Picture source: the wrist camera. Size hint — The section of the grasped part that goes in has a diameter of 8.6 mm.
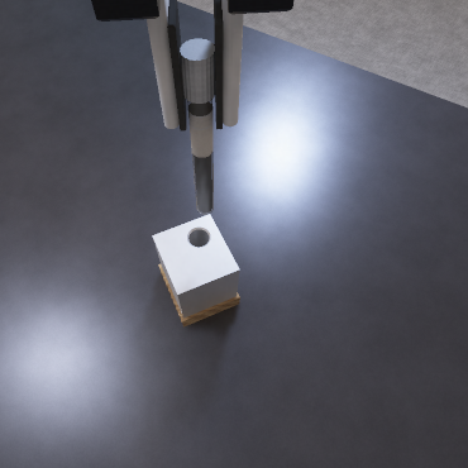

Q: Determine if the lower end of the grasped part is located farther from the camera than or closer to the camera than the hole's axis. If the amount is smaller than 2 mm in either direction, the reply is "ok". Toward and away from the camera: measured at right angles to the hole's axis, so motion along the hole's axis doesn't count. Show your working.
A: Leading end at (205, 208), hole at (198, 237)
Gap along the axis ≈ 24.2 mm
Pushed straight in, it lands at (206, 234)
Its miss has a component of 2.1 px farther from the camera
Scale that way ≈ 1.54 px/mm
Offset = 2.1 / 1.54 = 1.4 mm
Answer: ok

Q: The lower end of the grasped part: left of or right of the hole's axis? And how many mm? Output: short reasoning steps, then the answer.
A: Leading end at (205, 208), hole at (198, 237)
Gap along the axis ≈ 24.2 mm
Pushed straight in, it lands at (206, 234)
Its miss has a component of 8.0 px right
Scale that way ≈ 1.81 px/mm
Offset = 8.0 / 1.81 = 4.4 mm
Answer: Right, 4.4 mm

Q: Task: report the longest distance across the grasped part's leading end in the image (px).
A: 16 px

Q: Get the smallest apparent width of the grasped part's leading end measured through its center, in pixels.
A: 13 px

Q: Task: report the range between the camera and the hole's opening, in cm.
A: 20.2 cm

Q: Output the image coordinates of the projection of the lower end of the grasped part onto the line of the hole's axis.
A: (196, 211)

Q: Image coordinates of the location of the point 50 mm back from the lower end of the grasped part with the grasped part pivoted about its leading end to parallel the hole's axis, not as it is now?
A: (200, 128)

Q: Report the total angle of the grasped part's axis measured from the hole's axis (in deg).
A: 0 degrees
